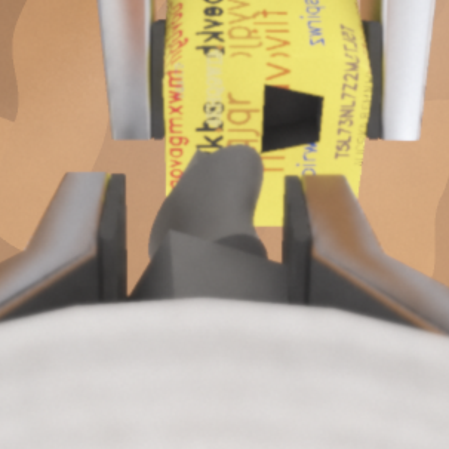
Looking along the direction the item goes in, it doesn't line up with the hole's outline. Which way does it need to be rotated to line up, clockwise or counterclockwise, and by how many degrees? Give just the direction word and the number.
counterclockwise 23
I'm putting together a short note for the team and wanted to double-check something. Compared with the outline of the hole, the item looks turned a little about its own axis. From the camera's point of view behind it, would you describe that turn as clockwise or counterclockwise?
Clockwise
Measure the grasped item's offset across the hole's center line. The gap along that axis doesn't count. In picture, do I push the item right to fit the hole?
Yes
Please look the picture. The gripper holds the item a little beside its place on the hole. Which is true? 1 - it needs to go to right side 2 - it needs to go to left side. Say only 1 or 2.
1
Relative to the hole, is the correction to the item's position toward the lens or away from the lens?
Away from the lens
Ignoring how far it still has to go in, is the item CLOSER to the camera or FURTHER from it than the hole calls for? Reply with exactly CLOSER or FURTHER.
CLOSER
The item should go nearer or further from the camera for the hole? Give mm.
Further, 1.8 mm.
